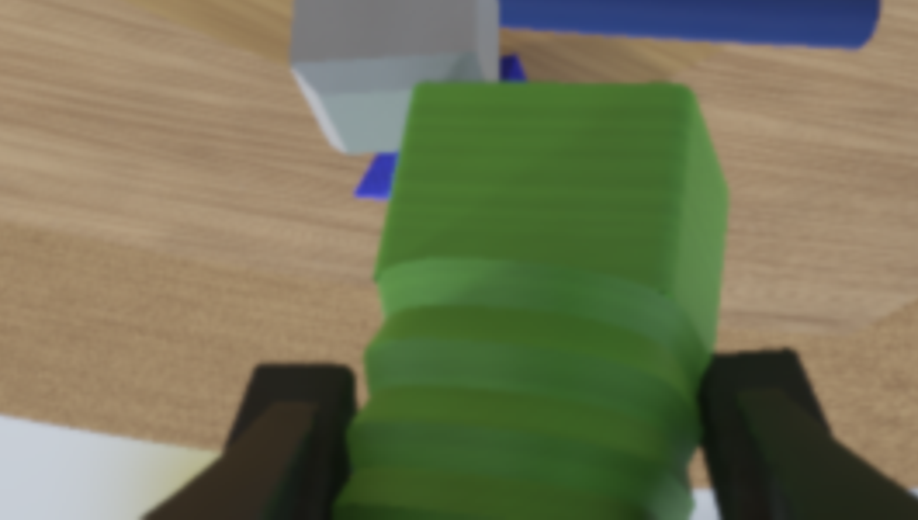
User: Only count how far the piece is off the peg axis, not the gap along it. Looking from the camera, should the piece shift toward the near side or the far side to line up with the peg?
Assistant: Far side

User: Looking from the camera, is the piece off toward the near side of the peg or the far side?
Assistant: Near side

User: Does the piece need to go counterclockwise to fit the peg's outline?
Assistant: No

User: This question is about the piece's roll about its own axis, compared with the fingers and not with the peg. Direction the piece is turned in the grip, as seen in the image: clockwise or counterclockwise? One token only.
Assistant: counterclockwise

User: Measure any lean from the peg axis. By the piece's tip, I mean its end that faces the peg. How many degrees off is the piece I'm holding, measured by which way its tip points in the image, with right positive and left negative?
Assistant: 10°

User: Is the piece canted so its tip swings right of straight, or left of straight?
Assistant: Right

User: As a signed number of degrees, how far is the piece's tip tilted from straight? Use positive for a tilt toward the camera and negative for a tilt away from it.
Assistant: +2°

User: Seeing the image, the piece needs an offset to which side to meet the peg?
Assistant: The left

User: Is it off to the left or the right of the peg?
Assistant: right

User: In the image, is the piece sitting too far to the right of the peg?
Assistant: Yes
